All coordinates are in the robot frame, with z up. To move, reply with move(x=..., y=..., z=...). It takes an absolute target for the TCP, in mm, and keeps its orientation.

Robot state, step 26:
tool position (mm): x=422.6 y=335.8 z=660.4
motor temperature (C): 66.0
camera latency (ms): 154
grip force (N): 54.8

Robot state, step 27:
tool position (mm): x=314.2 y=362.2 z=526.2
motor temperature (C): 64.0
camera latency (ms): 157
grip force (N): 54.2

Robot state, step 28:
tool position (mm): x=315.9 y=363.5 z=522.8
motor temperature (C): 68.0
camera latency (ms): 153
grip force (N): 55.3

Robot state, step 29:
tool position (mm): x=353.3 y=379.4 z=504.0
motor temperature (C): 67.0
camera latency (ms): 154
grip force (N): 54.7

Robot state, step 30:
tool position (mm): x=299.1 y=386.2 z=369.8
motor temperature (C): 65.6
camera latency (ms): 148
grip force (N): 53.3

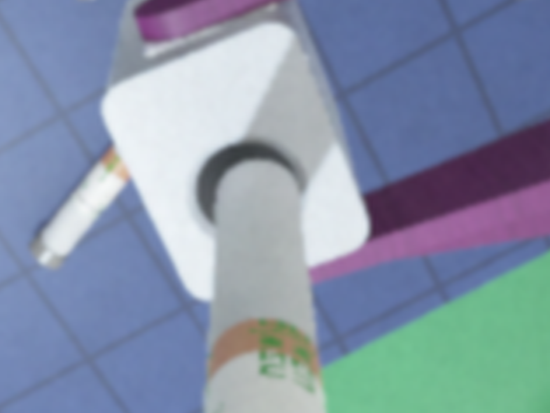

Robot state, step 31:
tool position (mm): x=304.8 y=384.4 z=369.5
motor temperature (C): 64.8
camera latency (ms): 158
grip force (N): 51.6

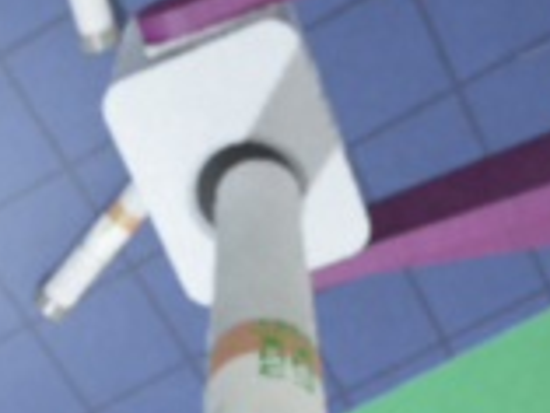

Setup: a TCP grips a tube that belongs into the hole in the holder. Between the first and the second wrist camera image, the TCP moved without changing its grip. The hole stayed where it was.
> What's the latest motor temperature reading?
64.8 C
